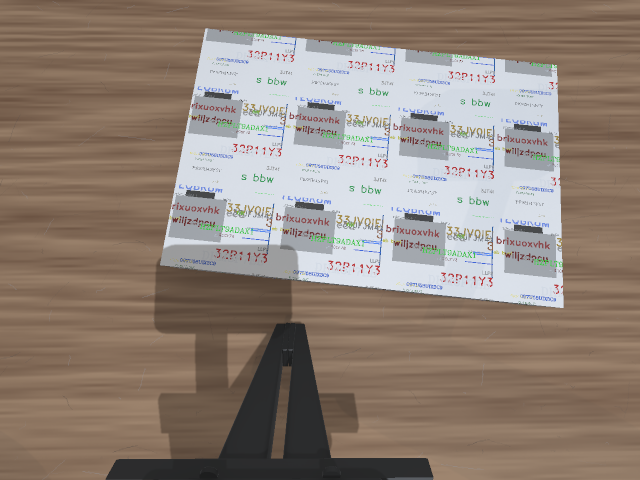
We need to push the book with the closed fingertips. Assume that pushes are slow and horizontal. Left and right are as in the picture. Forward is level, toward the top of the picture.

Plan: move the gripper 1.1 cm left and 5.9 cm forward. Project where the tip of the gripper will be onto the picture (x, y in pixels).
(272, 216)

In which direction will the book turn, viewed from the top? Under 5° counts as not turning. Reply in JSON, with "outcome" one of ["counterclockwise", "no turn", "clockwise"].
{"outcome": "clockwise"}

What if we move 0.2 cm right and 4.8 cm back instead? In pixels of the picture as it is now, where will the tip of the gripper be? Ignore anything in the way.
(293, 433)

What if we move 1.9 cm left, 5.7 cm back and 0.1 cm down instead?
(249, 454)
